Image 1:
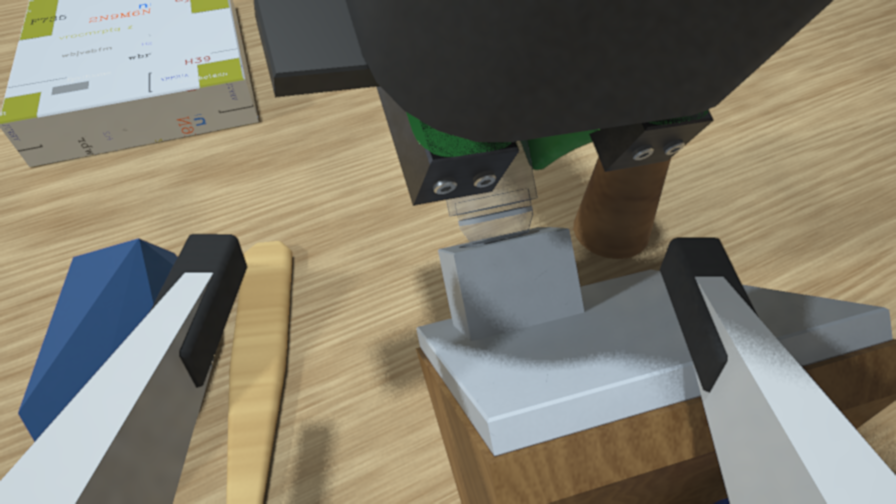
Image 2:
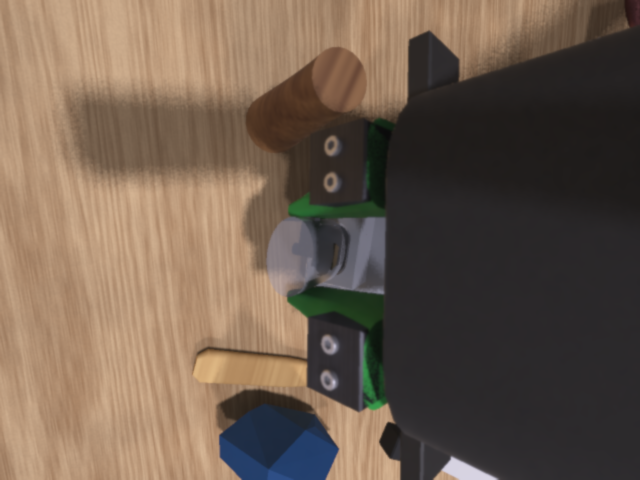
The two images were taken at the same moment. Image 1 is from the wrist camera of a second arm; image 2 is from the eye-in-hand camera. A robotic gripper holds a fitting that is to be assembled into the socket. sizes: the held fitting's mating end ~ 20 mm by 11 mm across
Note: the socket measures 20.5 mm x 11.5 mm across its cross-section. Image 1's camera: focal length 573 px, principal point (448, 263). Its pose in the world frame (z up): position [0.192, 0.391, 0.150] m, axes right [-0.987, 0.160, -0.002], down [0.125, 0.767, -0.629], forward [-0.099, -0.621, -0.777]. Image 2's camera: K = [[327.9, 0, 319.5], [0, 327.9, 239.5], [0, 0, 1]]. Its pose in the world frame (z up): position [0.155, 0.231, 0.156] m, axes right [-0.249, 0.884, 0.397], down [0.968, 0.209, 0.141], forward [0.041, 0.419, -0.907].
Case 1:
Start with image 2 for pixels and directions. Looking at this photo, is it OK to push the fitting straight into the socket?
Yes. It's lined up and straight, so push it straight in.

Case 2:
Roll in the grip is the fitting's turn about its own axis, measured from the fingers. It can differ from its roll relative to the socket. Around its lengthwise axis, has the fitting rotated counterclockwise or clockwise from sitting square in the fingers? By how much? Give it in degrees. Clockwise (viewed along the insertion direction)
8° clockwise
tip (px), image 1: (499, 238)
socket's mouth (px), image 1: (500, 238)
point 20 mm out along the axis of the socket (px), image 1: (485, 163)
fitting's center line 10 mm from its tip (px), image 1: (492, 201)
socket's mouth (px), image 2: (333, 248)
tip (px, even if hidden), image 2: (333, 248)
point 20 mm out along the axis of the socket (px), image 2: (314, 252)
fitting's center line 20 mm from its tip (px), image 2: (314, 252)
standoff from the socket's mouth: 0.2 mm
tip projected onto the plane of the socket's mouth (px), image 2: (333, 248)
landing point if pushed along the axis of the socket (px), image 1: (500, 238)
